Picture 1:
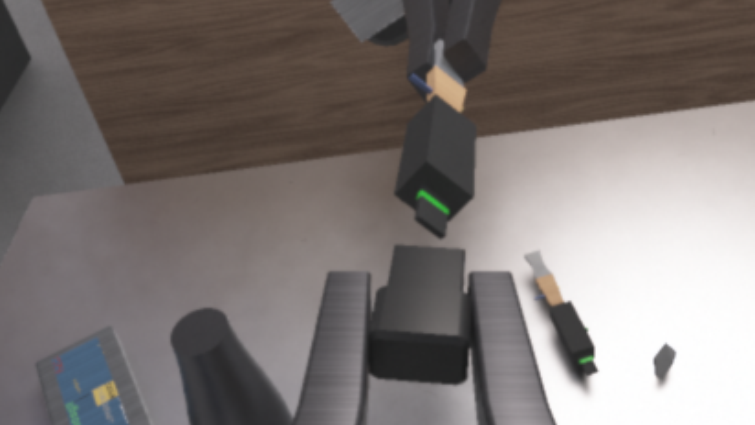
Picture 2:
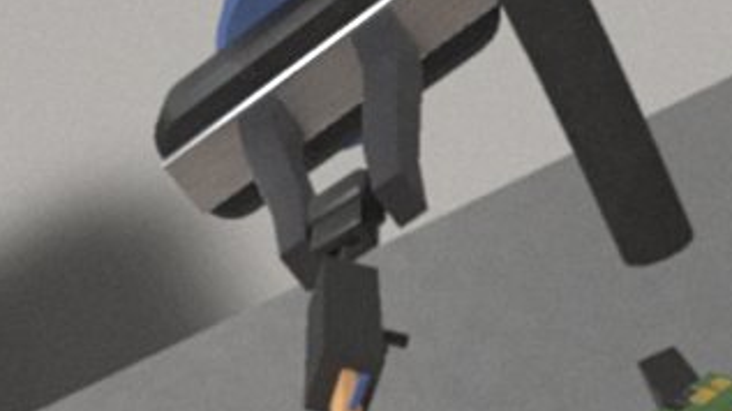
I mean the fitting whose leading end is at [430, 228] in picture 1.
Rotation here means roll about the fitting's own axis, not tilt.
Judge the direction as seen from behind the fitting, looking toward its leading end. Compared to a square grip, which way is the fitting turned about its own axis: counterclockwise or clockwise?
clockwise
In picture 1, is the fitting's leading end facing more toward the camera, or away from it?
toward
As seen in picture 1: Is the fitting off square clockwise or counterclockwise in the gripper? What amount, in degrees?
counterclockwise, 14°
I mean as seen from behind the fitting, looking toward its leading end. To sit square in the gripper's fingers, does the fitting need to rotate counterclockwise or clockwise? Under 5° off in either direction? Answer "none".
counterclockwise
